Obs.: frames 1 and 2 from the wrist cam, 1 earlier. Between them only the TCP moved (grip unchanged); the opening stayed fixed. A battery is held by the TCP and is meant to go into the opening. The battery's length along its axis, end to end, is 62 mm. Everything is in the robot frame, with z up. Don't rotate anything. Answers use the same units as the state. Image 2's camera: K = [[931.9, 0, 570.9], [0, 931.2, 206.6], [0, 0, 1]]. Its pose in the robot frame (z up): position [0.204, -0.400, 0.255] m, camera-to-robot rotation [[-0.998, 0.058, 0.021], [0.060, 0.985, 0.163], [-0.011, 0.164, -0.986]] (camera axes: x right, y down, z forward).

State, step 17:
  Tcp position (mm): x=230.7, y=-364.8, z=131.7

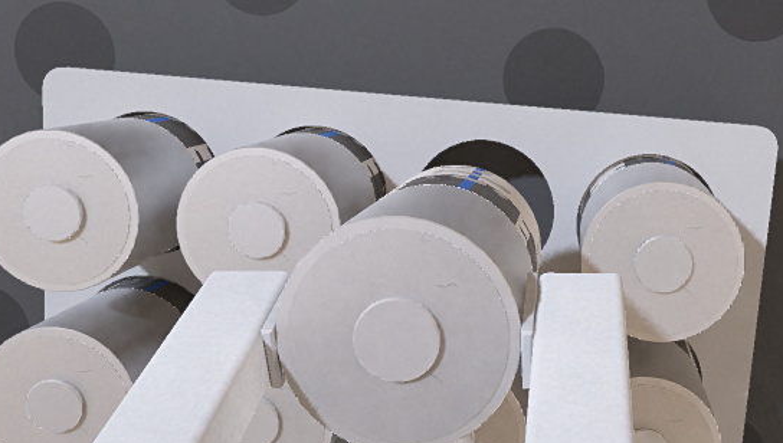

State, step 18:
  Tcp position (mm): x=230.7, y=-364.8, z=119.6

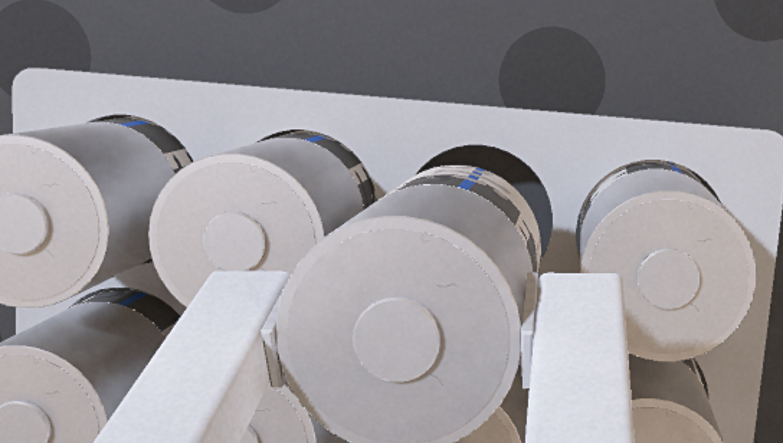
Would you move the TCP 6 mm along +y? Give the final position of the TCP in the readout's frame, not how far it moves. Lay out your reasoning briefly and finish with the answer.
Now at x=230.7, y=-364.8, z=119.6
Move by x=0.0, y=6.0, z=0.0
x: 230.7 + 0.0 = 230.7
y: -364.8 + 6.0 = -358.8
z: 119.6 + 0.0 = 119.6
Answer: x=230.7, y=-358.8, z=119.6
